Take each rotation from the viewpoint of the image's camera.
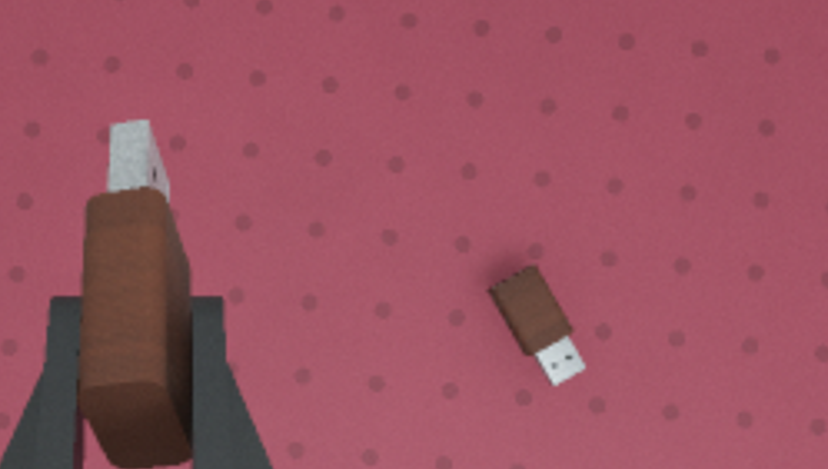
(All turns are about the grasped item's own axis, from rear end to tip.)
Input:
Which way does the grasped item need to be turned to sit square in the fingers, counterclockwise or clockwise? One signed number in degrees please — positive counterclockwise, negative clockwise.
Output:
-12

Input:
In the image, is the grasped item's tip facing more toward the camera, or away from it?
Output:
Away

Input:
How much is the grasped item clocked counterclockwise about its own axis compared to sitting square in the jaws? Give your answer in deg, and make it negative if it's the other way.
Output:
+12
